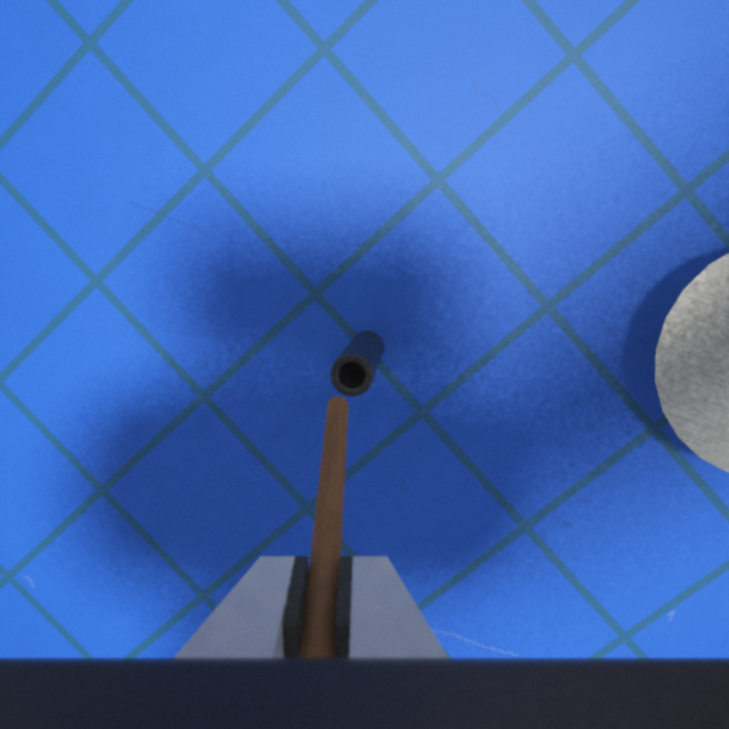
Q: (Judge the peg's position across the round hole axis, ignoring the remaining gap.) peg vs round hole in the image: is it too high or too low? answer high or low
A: low

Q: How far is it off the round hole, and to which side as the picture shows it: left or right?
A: 2.5 mm to the left

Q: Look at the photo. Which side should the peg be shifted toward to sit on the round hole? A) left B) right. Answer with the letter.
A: B

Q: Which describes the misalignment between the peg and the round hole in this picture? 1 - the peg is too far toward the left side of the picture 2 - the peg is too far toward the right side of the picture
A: 1

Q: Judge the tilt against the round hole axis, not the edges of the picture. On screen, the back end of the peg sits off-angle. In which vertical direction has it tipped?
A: Down

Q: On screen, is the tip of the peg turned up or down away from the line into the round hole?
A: up

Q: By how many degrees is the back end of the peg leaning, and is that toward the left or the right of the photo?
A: 4.9°, toward the right.
